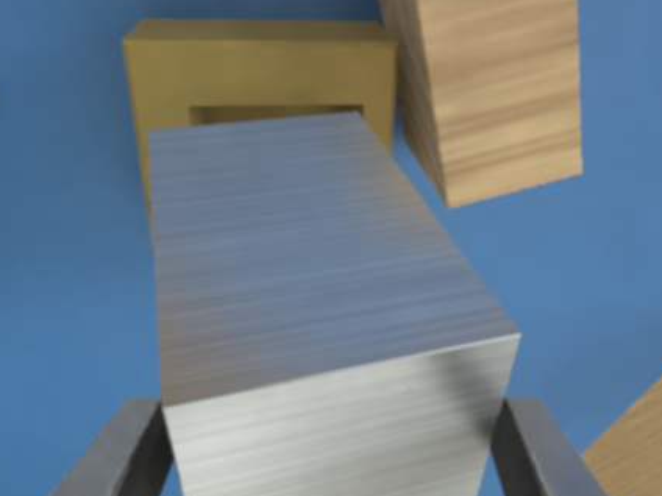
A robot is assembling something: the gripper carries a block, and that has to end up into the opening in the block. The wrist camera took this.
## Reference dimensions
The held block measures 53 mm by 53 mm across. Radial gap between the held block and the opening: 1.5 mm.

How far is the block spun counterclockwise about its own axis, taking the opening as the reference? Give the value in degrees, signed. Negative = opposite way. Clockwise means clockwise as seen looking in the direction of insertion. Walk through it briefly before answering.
Across its tip, its midline runs from (164, 221) to (354, 197)
Matched to the opening, that would run from (163, 219) to (354, 199)
So it's rolled about 1° counterclockwise
Answer: 1
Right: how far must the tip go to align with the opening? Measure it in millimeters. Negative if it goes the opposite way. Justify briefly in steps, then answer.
Tip at (262, 208), opening at (280, 185)
Gap along the axis ≈ 39.2 mm
Pushed straight in, it lands at (261, 158)
Its miss has a component of 17.2 px left
Scale that way ≈ 2.97 px/mm
Offset = 17.2 / 2.97 = 5.8 mm
Answer: 5.8
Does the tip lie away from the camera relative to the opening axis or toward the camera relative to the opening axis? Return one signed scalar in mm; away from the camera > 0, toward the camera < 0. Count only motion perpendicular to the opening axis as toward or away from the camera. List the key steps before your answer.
Tip at (262, 208), opening at (280, 185)
Gap along the axis ≈ 39.2 mm
Pushed straight in, it lands at (261, 158)
Its miss has a component of 27.9 px toward the camera
Scale that way ≈ 2.75 px/mm
Offset = 27.9 / 2.75 = 10.1 mm
Answer: -10.1
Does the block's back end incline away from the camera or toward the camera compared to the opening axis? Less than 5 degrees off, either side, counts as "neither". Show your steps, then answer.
Tip at (262, 208)
50 mm back along its center line: (302, 330)
If it were straight, that would be at (265, 313)
The difference has a component of 22.8 px away from the camera
At about 3.86 px/mm, that's 22.8 / 3.86 = 5.9 mm
Its back end leans asin(5.9 / 50) = 7° that way, so its tip points toward the camera
Answer: away
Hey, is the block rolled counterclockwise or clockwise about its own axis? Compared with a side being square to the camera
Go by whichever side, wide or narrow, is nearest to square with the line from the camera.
clockwise
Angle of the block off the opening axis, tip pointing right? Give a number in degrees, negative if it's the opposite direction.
-9
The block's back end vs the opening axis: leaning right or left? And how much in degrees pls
right, 9 degrees
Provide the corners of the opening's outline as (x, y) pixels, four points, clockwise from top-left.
(188, 105), (364, 104), (358, 252), (204, 259)
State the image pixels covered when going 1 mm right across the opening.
2.9
